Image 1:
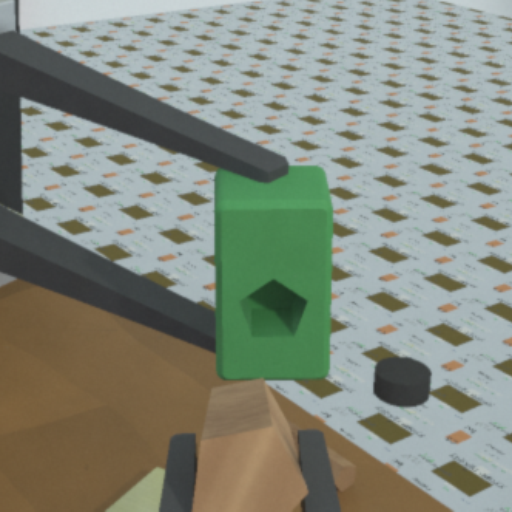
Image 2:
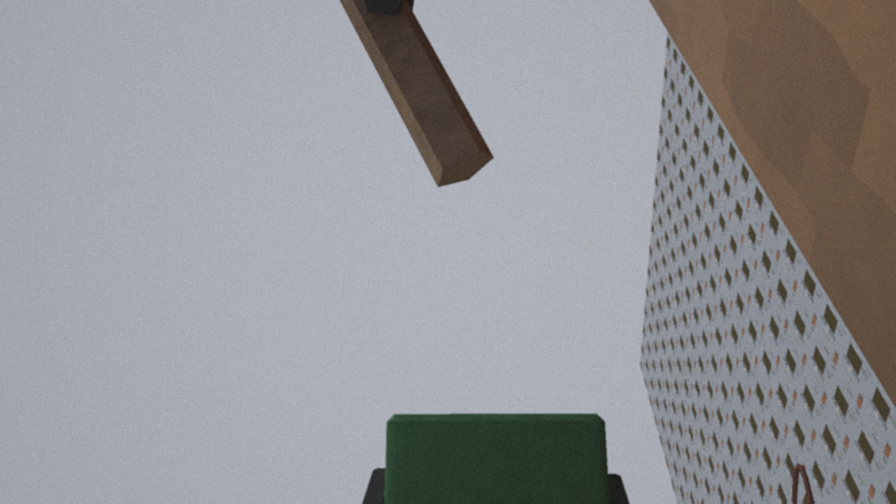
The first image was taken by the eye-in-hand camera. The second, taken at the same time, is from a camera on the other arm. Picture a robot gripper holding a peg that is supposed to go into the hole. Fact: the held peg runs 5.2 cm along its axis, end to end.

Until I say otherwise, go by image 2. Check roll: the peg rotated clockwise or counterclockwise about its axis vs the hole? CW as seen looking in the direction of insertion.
clockwise
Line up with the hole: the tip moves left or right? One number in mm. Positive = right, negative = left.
8.4
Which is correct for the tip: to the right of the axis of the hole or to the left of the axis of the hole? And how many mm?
8.4 mm left
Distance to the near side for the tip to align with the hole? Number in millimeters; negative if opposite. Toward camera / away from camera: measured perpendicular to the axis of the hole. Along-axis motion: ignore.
-6.6
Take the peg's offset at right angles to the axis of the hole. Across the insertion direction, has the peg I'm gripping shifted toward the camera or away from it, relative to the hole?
It has shifted toward the camera.
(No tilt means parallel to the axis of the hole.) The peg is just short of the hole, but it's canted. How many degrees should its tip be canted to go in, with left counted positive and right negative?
+26°
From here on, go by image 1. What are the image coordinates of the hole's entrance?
(273, 311)
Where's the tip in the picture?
(244, 419)
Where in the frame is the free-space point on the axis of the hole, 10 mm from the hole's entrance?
(275, 337)
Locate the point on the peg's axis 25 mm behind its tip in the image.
(245, 445)
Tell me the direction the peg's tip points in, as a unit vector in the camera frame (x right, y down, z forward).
[0.01, 0.11, 0.99]
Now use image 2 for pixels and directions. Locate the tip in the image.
(464, 169)
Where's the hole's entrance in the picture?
(511, 418)
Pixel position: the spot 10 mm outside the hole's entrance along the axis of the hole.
(509, 365)
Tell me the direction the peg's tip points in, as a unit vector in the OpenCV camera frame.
[0.44, 0.86, -0.27]
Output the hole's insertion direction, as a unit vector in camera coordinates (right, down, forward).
[0.00, 0.96, -0.29]
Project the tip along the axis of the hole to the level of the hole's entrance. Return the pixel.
(466, 415)
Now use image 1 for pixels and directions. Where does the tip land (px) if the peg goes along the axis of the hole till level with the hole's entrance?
(240, 271)
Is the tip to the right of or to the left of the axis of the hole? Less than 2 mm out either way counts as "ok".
left
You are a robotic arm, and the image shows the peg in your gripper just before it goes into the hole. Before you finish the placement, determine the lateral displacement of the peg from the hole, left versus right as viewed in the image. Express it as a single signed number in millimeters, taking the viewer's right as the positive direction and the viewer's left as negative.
-6.0 mm
